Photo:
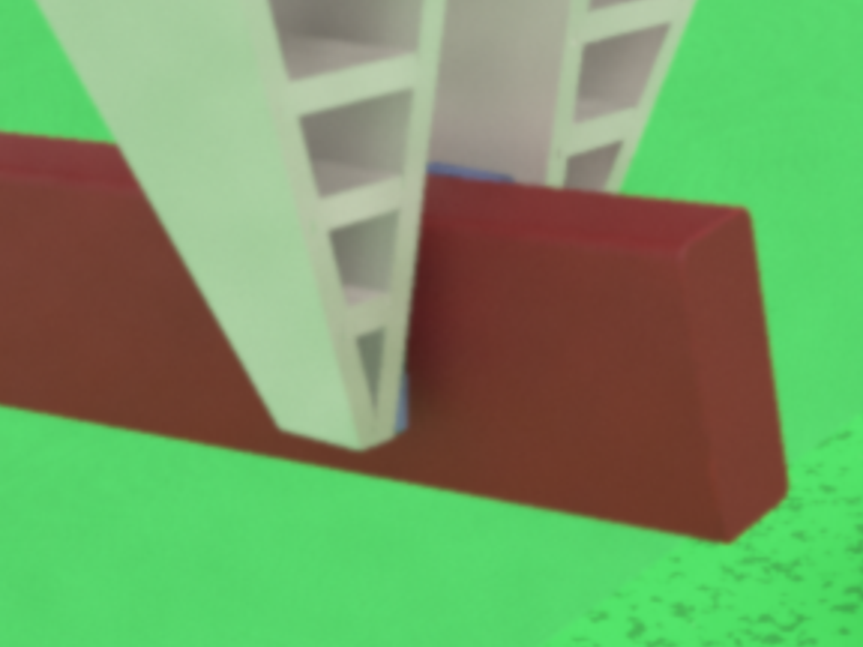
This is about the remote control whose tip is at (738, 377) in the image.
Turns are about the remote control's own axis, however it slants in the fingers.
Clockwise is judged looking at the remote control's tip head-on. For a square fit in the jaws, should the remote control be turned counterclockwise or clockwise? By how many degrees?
clockwise, 9 degrees

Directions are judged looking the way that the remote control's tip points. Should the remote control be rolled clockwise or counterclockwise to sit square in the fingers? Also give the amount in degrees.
counterclockwise, 9 degrees
